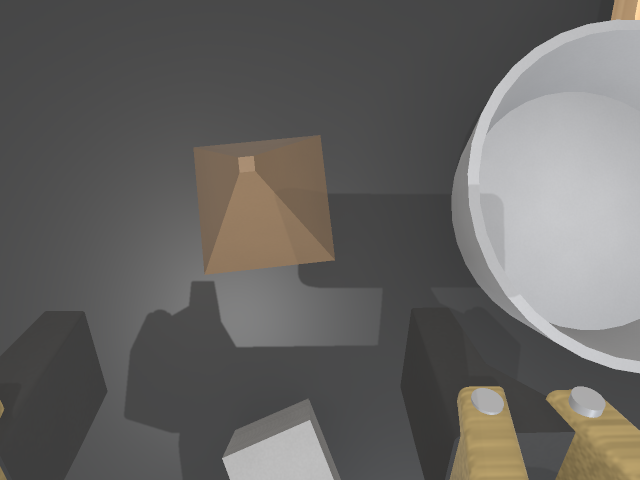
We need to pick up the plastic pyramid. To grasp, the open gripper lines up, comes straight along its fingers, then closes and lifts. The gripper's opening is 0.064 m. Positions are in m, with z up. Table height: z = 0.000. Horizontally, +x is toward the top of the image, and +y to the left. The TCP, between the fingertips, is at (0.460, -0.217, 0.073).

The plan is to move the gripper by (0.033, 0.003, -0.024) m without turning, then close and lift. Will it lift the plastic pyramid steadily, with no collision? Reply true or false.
false

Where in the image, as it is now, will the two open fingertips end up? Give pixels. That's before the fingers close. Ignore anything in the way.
(131, 215) and (371, 215)
